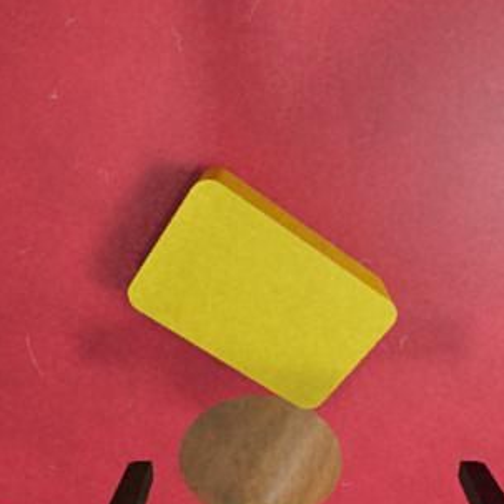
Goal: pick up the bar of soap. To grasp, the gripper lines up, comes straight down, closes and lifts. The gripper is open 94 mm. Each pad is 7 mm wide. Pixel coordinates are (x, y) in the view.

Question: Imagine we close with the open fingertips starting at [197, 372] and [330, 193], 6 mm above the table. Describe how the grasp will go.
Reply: It's held firmly, and lifts cleanly.
